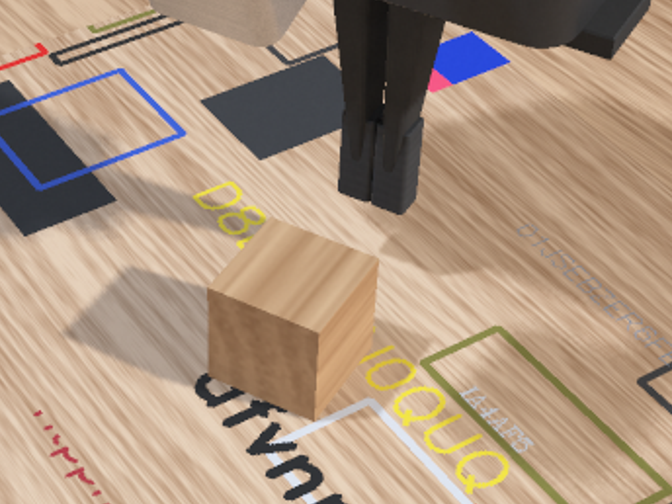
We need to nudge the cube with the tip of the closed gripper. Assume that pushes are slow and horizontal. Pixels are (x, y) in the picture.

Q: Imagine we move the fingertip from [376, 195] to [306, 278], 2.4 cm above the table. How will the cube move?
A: It slides along with almost no turn.
